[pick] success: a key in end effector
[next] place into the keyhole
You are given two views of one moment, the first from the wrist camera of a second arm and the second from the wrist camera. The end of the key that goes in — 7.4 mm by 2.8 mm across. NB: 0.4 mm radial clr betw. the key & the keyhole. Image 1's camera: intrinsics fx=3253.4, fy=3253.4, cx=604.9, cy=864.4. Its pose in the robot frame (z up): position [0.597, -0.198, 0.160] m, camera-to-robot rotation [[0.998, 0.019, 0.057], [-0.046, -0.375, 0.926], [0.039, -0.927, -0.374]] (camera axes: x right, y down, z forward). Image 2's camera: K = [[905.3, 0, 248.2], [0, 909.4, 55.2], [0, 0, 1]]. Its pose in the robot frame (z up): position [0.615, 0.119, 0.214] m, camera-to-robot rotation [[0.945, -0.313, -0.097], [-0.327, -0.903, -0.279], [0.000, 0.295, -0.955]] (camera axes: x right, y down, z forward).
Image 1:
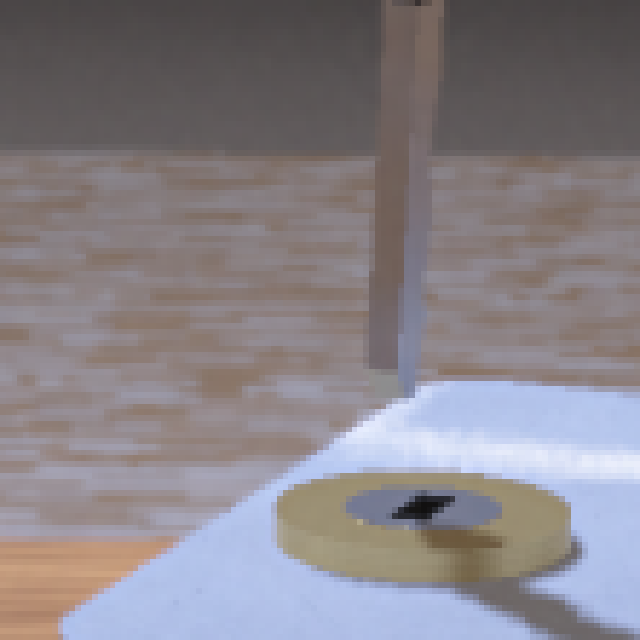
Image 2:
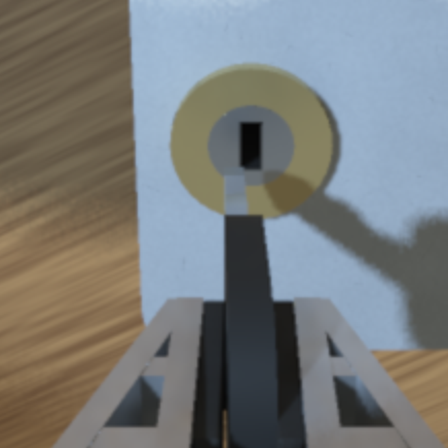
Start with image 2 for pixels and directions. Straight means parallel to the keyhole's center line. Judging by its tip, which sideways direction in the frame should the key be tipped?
Right
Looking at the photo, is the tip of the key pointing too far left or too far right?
It's pointing too far left.
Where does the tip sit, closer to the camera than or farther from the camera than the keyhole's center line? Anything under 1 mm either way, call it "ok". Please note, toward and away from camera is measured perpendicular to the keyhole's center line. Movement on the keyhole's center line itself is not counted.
ok
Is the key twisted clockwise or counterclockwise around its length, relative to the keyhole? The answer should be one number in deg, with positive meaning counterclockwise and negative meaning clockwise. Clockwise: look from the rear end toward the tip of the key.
0
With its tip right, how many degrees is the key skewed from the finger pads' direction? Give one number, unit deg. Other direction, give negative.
-2
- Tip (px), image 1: [394, 396]
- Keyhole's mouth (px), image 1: [423, 507]
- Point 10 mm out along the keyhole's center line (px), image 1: [425, 391]
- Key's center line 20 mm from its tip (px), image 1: [408, 155]
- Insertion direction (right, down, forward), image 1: [-0.04, 0.93, 0.37]
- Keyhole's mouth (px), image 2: [251, 146]
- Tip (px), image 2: [233, 174]
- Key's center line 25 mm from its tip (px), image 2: [239, 263]
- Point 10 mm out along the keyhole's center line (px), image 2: [251, 173]
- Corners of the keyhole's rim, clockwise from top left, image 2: [239, 121], [262, 121], [262, 170], [239, 170]
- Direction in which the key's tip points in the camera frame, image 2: [-0.04, -0.29, 0.95]
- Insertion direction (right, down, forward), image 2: [0.00, -0.30, 0.96]
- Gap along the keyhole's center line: 9.3 mm
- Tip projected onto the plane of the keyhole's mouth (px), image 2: [234, 148]
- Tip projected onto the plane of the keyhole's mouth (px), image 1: [392, 505]
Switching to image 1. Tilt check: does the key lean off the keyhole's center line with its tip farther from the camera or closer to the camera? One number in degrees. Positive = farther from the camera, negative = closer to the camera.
1
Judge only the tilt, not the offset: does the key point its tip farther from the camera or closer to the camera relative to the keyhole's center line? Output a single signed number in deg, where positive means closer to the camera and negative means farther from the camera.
-1
